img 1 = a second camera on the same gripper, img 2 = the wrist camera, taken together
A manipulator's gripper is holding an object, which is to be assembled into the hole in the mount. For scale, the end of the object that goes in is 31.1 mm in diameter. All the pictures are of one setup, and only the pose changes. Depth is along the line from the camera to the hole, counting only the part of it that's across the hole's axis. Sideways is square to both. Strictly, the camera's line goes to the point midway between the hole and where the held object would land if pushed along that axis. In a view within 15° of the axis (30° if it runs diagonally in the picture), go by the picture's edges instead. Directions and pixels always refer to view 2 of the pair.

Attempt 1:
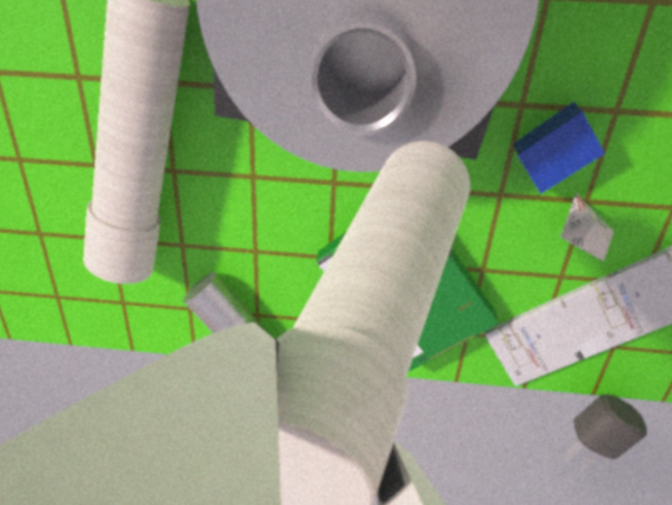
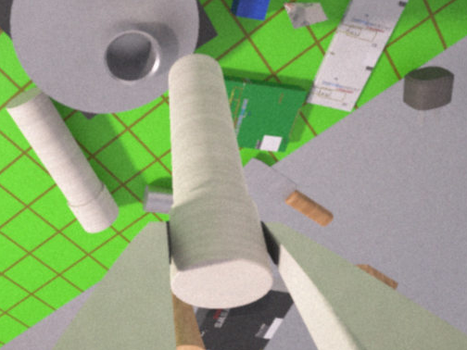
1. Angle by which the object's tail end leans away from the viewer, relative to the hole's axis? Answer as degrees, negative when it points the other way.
+2
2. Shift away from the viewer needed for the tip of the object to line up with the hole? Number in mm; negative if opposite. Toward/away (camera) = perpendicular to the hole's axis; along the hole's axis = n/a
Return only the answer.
-13.3
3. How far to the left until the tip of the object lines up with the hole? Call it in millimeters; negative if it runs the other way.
+30.8
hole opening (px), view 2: [131, 59]
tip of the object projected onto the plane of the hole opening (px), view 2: [184, 57]
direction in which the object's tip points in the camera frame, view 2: [0.00, -0.68, 0.73]
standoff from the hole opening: 26.9 mm

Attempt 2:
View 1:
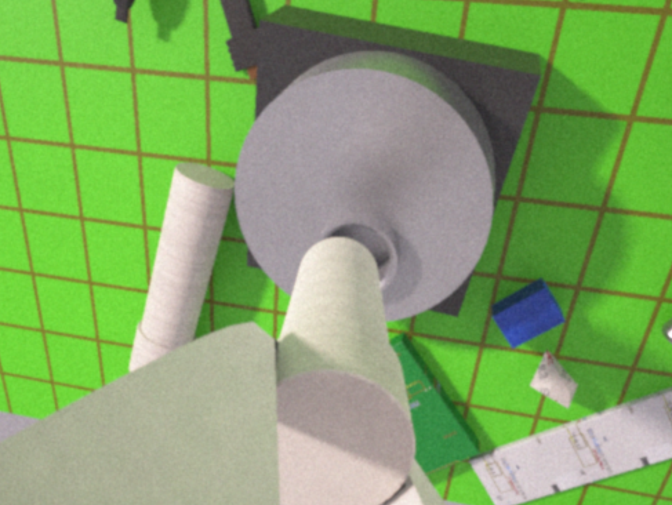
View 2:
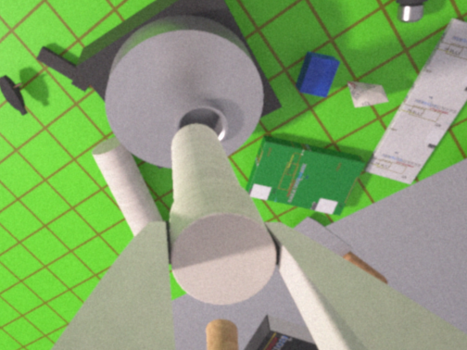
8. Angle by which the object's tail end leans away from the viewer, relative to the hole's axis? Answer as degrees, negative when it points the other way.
-18
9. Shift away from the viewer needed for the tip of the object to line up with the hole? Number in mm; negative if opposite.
+9.7
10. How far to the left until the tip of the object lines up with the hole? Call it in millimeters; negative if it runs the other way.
-5.6
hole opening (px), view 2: [201, 128]
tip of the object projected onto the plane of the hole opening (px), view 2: [192, 118]
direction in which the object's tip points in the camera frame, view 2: [0.03, -0.28, 0.96]
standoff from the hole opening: 35.3 mm

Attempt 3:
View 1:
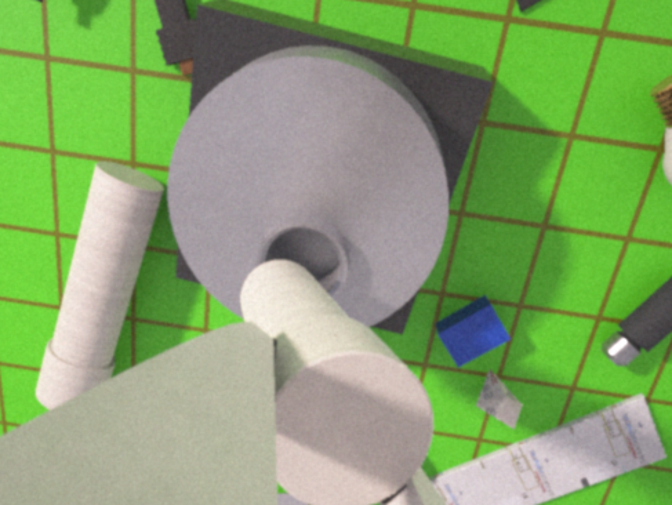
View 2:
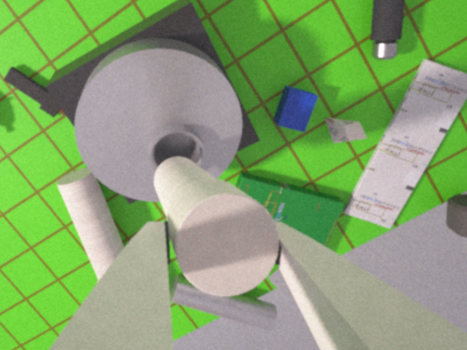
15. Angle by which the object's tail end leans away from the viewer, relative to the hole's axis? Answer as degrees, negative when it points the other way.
-21
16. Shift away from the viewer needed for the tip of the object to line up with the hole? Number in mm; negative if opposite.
-8.8
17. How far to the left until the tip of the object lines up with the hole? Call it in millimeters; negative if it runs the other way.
-2.1
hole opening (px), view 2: [177, 156]
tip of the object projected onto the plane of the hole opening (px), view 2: [175, 167]
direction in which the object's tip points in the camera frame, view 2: [-0.07, -0.07, 0.99]
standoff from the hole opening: 16.6 mm

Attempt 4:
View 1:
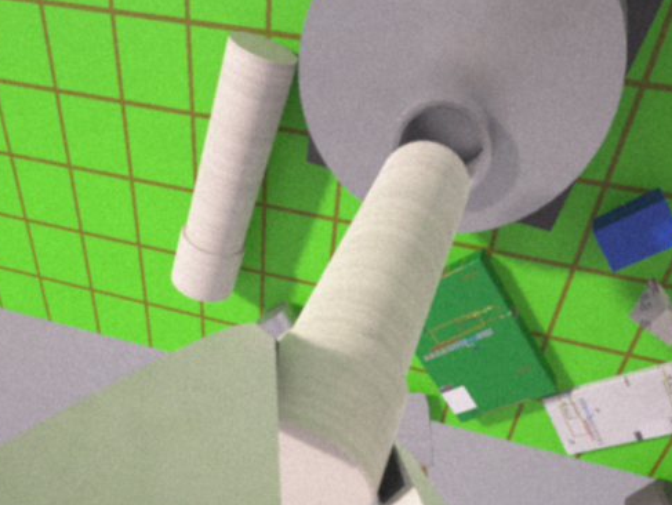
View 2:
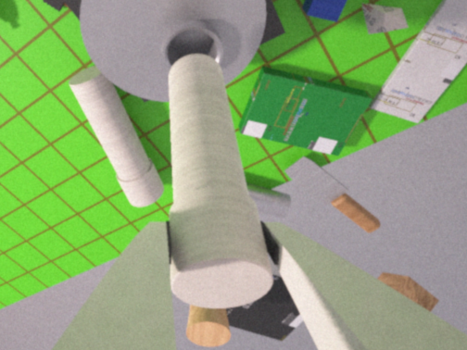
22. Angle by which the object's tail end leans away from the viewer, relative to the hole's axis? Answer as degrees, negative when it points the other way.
0
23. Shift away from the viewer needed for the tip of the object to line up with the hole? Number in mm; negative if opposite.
0.0
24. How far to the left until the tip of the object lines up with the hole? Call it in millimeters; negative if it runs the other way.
0.0
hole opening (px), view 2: [192, 55]
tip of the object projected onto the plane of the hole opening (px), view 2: [192, 55]
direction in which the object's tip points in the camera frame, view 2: [0.00, -0.68, 0.73]
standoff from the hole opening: 24.5 mm

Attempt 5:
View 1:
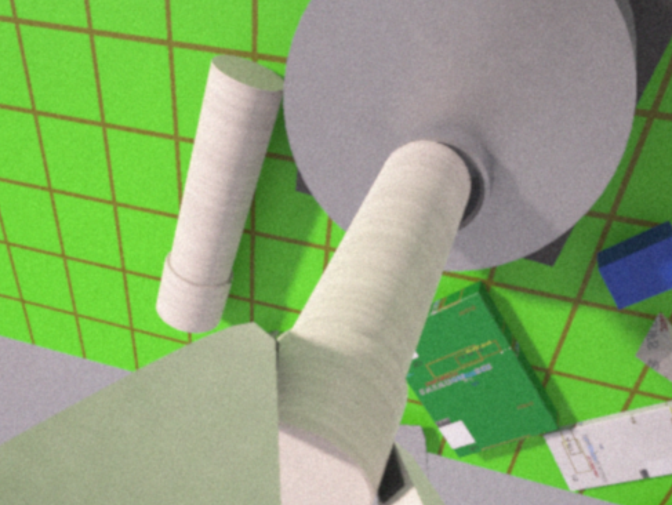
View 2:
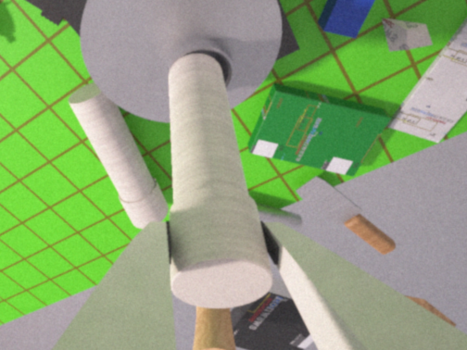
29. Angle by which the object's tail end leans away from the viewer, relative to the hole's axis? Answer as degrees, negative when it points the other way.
0
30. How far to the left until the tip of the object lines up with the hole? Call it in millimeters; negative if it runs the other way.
-3.7
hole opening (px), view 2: [201, 75]
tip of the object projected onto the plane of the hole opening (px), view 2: [195, 76]
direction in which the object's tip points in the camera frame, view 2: [0.00, -0.68, 0.73]
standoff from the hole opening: 0.2 mm

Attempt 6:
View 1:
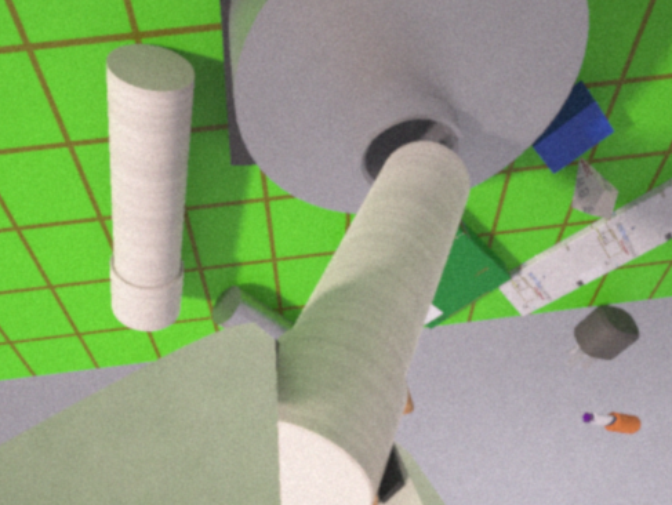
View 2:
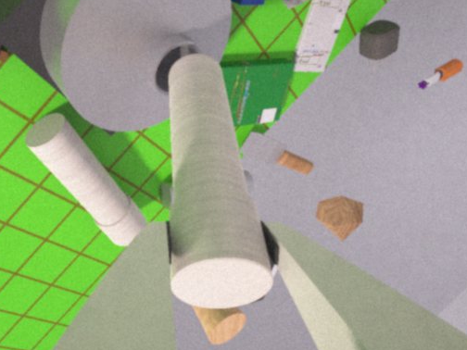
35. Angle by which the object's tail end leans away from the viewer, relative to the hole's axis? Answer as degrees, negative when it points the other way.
-22
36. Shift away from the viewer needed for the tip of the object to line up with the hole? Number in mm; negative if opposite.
-0.2
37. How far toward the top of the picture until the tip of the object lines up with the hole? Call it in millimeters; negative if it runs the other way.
-2.8
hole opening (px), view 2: [179, 70]
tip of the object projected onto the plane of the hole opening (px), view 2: [182, 67]
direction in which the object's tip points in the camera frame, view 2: [0.00, -0.68, 0.73]
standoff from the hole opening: 12.8 mm
